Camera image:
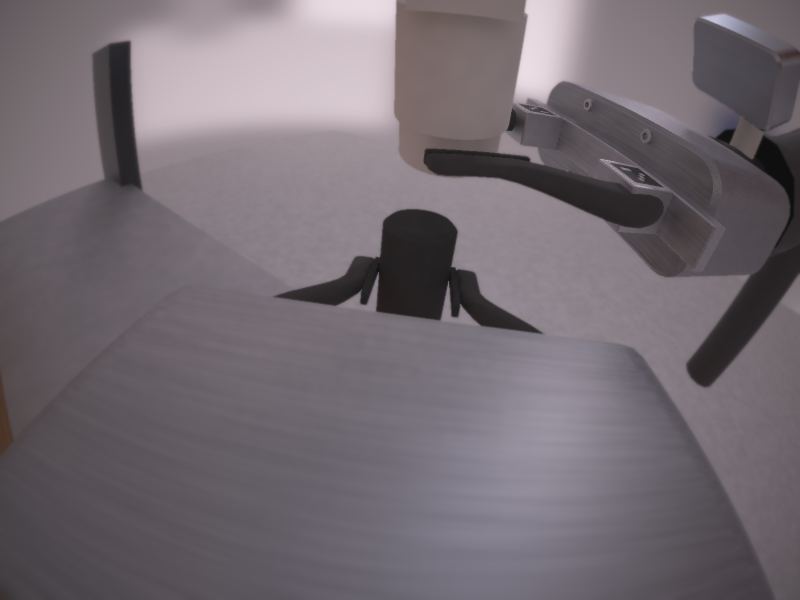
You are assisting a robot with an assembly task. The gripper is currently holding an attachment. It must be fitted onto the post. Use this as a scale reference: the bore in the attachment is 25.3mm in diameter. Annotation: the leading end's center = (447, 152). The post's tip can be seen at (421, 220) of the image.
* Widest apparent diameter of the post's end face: 64 px
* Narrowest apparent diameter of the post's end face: 25 px
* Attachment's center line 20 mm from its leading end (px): (454, 92)
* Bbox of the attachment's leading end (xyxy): [398, 131, 495, 178]
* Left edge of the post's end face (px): (389, 216)
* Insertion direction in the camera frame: [-0.10, 0.81, 0.57]
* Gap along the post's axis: 23.7 mm
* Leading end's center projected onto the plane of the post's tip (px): (437, 222)
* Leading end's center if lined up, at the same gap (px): (430, 150)

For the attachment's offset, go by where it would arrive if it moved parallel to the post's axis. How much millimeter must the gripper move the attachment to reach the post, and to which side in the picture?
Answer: 5.2 mm to the left

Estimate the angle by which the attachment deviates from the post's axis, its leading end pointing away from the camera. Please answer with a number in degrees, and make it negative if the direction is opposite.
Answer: 16.4

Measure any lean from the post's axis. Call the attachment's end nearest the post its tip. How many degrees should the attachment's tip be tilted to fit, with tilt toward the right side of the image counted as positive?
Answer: -2.2°

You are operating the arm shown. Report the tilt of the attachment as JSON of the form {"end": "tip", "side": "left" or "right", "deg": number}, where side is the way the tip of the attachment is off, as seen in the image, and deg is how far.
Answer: {"end": "tip", "side": "right", "deg": 2.2}
